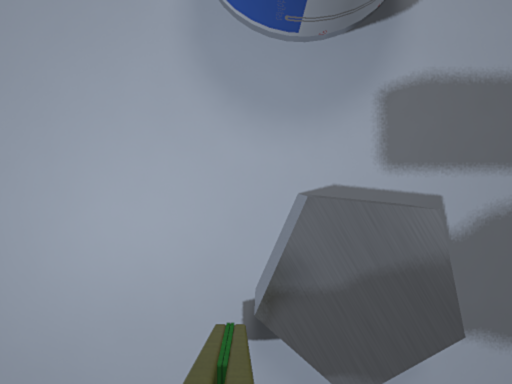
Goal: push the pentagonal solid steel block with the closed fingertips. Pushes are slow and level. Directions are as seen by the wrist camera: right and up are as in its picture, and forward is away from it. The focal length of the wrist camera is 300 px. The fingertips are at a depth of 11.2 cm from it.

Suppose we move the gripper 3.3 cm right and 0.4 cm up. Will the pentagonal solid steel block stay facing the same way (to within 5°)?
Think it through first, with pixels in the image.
The push goes from (230, 343) to (319, 333).
In the image, it goes mostly right.
The center of mass is at (351, 280).
The push's line passes below the center of mass.
Pushing right, below the center of mass, turns it counterclockwise.
Answer: No

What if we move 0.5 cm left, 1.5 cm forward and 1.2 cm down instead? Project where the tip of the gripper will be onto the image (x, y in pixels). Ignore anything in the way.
(222, 354)
